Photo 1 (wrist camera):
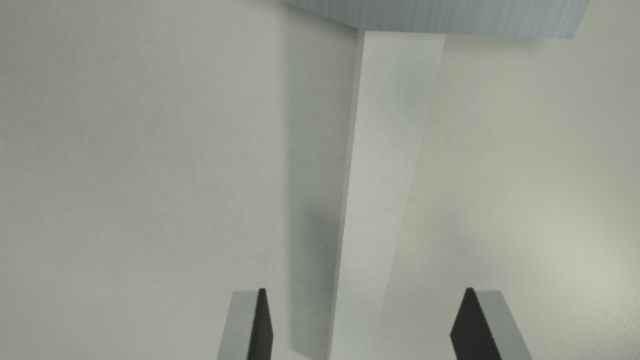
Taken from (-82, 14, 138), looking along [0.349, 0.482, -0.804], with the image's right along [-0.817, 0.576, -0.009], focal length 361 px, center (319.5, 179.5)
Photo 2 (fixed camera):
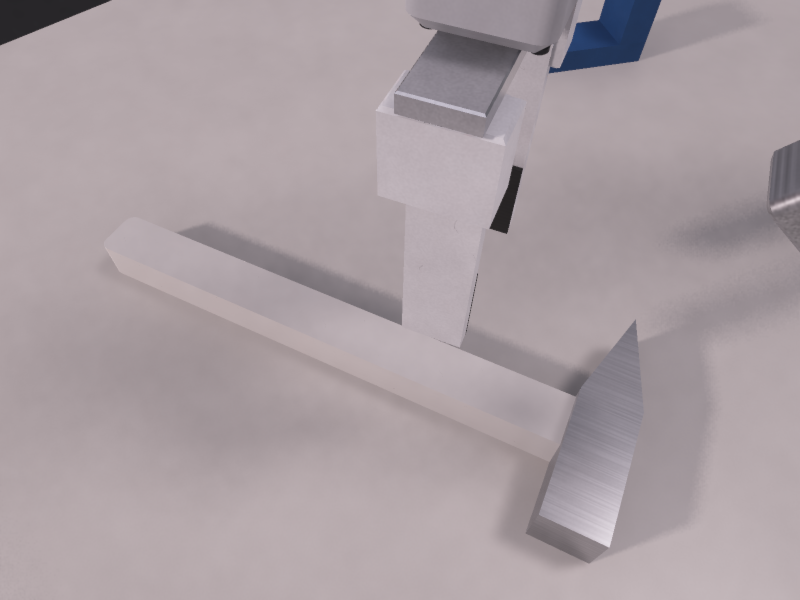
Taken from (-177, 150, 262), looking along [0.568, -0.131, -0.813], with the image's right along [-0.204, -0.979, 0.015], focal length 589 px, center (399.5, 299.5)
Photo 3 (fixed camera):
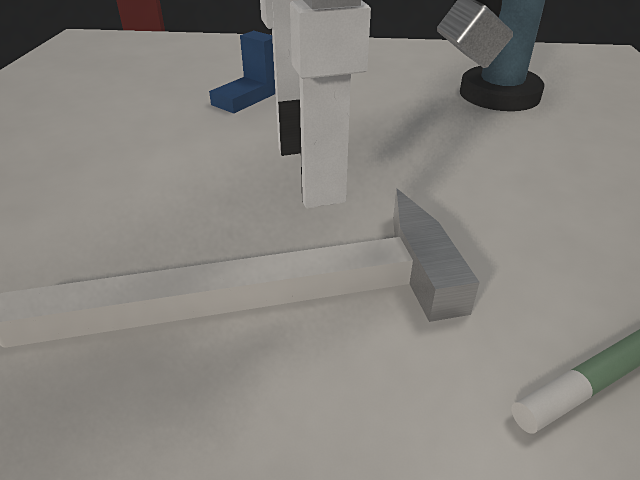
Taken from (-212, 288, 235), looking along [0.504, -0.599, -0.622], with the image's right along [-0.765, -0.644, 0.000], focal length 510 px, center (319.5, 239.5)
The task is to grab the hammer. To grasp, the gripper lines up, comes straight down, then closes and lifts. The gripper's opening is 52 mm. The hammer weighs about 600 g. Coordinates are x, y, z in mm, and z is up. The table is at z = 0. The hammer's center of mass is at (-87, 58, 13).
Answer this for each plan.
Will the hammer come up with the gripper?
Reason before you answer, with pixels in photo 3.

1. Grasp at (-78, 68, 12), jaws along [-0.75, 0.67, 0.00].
Open fingertips: (370, 240) and (388, 292)
Their height above the table: 12 mm
Way in: clear.
The fingers overlap it by 9 mm from their tips.
Width at the pads: 26 mm
Once gripped, the pads press on it head-on.
Weight: about 600 g
Center of mass: (399, 260), 14 mm horizontally from the middle of where it's gripped
The pads can hold that.
Answer: Yes.
